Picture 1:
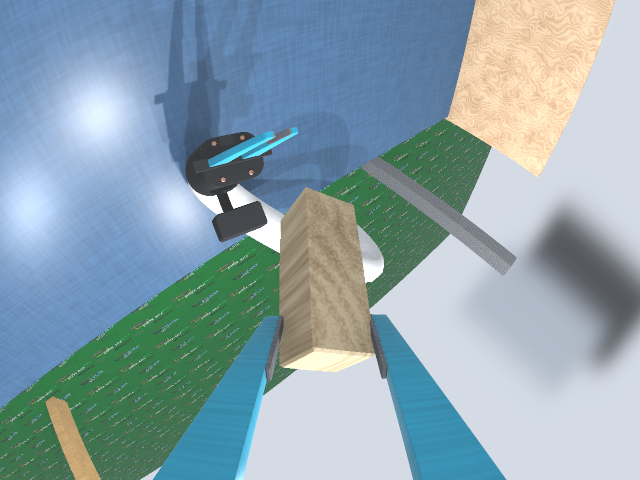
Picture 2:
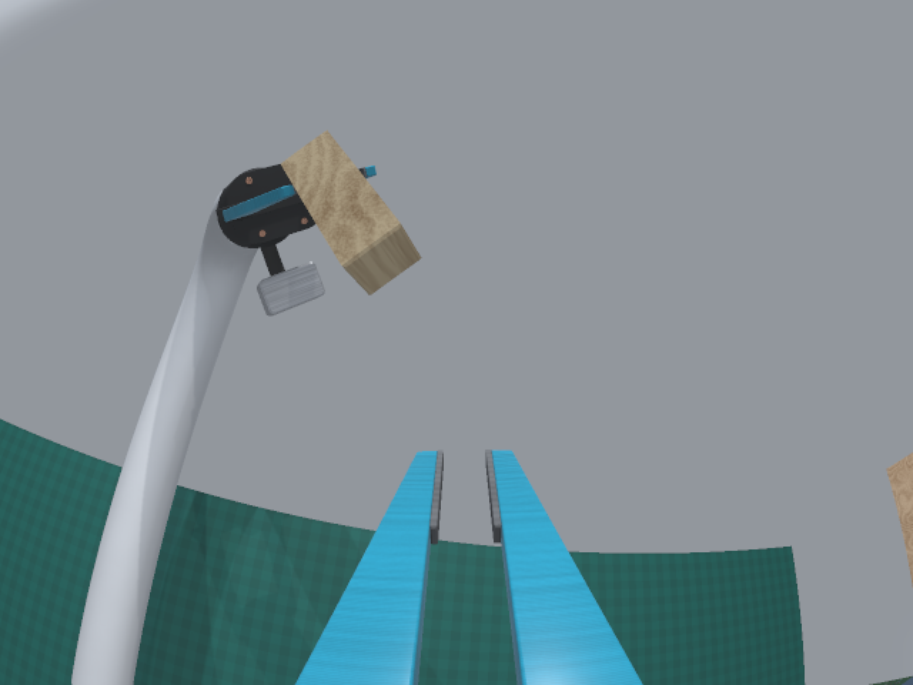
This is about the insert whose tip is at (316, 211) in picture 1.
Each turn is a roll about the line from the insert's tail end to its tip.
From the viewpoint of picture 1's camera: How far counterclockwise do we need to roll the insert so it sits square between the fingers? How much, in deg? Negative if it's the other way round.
31.8
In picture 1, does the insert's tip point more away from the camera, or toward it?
away
